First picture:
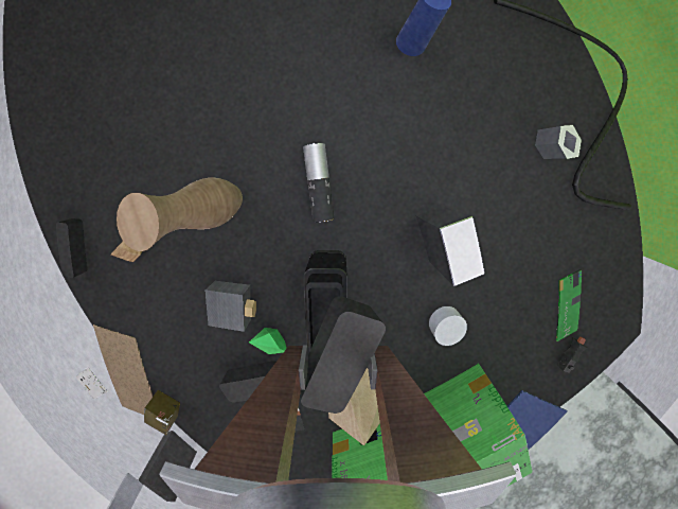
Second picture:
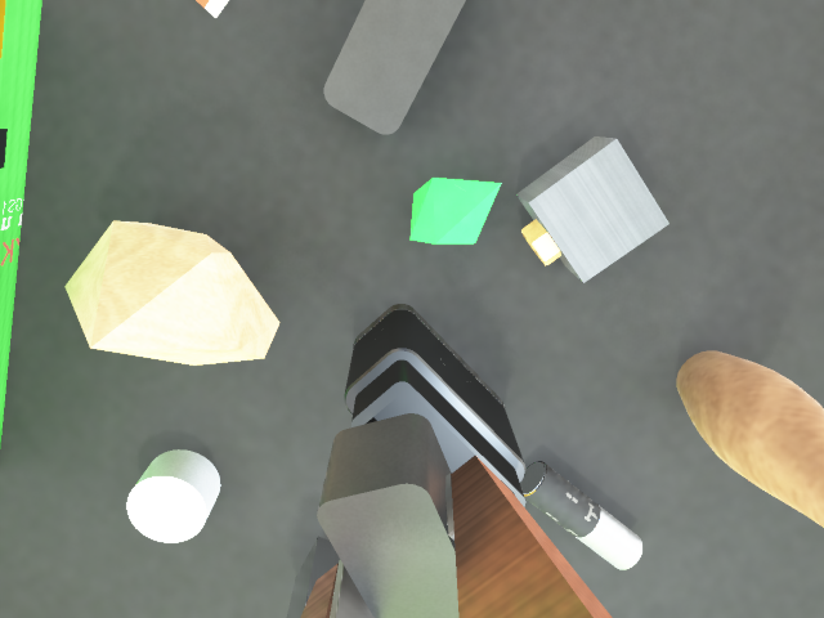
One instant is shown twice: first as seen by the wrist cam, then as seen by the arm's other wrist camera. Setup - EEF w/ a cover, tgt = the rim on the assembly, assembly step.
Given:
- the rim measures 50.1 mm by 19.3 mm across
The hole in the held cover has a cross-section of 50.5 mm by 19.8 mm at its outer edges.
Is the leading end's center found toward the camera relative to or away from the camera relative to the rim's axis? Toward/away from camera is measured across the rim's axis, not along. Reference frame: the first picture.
away
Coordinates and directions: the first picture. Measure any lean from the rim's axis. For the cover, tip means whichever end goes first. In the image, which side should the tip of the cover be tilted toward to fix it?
Right
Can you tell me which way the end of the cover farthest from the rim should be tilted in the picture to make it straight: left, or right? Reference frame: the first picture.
Left
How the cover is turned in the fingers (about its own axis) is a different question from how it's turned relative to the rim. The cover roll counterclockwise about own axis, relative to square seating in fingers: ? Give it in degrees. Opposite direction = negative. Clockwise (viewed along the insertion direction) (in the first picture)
-23
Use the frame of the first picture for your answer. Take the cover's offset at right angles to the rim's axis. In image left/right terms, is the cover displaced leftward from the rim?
No
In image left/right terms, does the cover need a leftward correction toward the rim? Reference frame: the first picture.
Yes
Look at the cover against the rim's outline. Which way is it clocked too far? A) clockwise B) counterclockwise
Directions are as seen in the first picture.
A
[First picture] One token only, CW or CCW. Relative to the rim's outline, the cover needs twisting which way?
CCW
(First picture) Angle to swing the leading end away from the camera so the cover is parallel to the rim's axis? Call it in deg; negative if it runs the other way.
-6
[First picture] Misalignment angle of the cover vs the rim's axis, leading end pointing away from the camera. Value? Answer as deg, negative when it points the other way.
+6
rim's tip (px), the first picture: (324, 324)
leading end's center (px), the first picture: (334, 346)
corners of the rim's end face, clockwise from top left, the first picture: (305, 282), (342, 282), (341, 360), (309, 359)
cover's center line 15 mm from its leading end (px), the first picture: (339, 361)
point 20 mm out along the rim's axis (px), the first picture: (323, 344)
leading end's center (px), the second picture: (415, 507)
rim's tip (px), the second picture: (440, 465)
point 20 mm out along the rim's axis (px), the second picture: (446, 513)
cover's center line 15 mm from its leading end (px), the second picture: (413, 561)
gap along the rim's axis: 0.0162 m
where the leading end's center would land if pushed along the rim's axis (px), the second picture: (413, 468)
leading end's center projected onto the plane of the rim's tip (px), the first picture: (335, 330)
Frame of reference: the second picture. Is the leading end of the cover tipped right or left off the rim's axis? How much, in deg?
4° right
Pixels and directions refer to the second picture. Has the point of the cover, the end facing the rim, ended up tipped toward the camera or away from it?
Toward the camera
